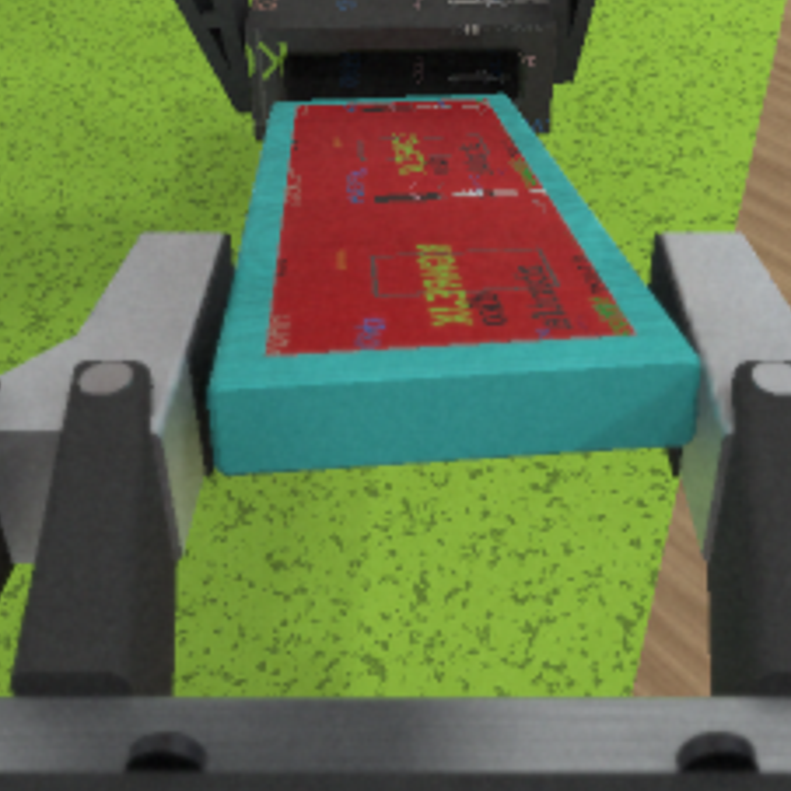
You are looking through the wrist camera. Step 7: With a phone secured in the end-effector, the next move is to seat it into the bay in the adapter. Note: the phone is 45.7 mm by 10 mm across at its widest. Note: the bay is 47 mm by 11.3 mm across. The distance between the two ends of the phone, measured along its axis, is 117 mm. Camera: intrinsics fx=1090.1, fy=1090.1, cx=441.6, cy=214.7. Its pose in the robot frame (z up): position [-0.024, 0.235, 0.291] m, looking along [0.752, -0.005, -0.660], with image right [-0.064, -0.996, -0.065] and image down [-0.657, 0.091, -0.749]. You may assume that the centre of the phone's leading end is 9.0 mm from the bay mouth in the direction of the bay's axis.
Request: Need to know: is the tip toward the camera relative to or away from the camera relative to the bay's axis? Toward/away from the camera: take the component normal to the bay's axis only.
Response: Away
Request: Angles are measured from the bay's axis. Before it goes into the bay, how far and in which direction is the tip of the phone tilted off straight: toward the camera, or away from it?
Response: 12° away from the camera
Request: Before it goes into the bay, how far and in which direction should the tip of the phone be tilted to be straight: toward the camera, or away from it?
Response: 12° toward the camera
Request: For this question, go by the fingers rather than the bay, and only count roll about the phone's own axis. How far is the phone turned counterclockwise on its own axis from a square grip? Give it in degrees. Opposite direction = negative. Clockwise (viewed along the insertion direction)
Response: 1
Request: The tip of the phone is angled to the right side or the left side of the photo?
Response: It is angled to the left side.
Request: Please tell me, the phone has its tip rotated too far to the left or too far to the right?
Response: Too far to the left.
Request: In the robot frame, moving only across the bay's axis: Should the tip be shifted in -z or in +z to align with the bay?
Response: +z
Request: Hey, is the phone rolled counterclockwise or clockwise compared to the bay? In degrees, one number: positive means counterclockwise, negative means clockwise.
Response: 0
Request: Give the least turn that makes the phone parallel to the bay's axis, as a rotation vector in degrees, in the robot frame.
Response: [-1, -12, -4]
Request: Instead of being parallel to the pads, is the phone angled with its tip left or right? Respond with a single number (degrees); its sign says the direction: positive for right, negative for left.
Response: -6
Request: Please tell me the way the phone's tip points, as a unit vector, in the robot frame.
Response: [0.92, 0.07, -0.38]
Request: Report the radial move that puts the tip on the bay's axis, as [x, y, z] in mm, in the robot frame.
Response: [0.8, -2.7, 4.4]
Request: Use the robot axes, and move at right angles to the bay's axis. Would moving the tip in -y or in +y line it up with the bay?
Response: -y
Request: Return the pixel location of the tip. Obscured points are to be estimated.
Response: (391, 122)
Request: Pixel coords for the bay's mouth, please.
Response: (402, 81)
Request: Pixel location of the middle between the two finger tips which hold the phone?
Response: (442, 292)
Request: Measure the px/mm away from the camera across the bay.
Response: 4.6
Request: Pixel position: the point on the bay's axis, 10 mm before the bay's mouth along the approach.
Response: (403, 102)
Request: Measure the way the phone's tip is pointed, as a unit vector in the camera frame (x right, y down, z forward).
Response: [-0.10, -0.31, 0.94]
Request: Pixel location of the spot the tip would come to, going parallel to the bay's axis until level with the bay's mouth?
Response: (390, 102)
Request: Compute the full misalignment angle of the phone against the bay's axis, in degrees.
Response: 13
